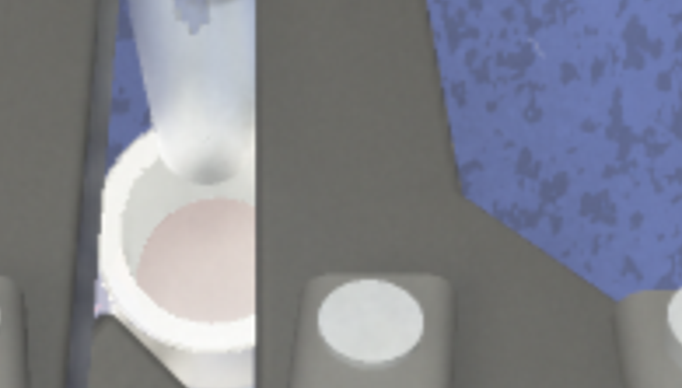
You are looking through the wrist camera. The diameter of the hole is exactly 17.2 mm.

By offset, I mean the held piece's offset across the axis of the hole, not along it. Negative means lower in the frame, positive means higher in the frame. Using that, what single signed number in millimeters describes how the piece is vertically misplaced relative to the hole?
+3.7 mm
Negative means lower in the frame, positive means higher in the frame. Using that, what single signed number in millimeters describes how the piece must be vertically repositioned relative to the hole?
-3.7 mm
